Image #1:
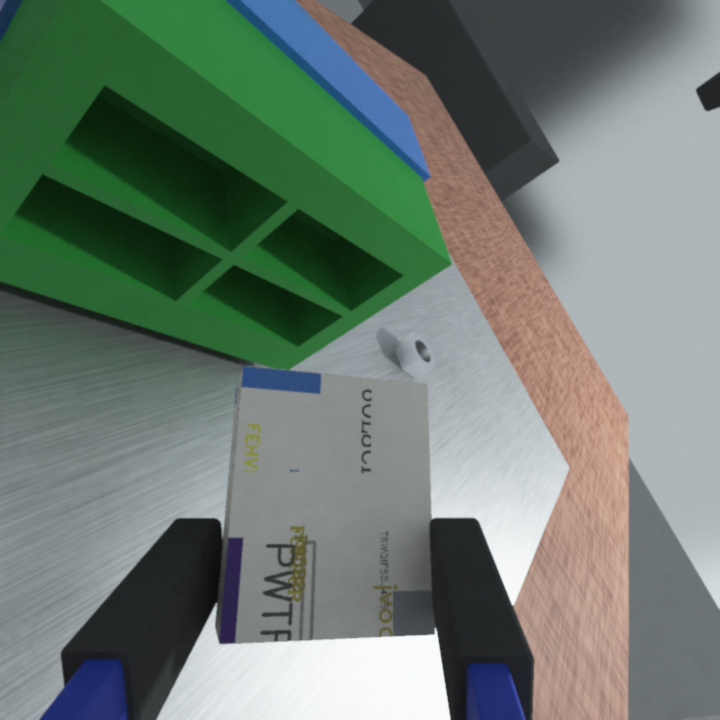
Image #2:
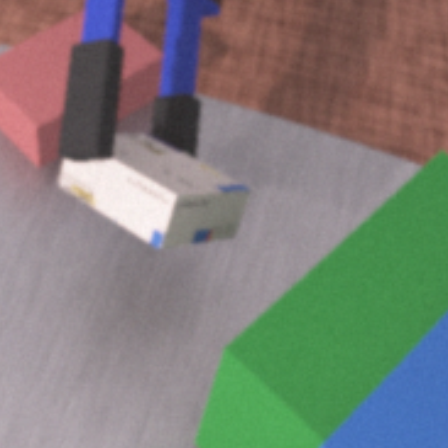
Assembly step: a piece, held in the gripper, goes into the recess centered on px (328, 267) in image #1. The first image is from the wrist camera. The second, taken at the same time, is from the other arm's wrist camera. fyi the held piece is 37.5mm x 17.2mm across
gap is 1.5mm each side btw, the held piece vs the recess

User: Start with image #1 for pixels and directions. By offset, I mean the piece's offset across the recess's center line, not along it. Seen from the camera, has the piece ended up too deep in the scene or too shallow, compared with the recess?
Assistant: Too shallow
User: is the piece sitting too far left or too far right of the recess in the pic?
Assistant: too far left
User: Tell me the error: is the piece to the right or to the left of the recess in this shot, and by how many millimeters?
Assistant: To the left, 5.2 millimeters
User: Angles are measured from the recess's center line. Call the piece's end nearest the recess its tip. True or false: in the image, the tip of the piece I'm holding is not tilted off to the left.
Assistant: True
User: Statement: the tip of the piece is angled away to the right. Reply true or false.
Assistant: true
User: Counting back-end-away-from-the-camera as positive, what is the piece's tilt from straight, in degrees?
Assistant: 10 degrees
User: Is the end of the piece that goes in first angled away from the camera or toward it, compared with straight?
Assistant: toward
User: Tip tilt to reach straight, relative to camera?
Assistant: 10° away from the camera.
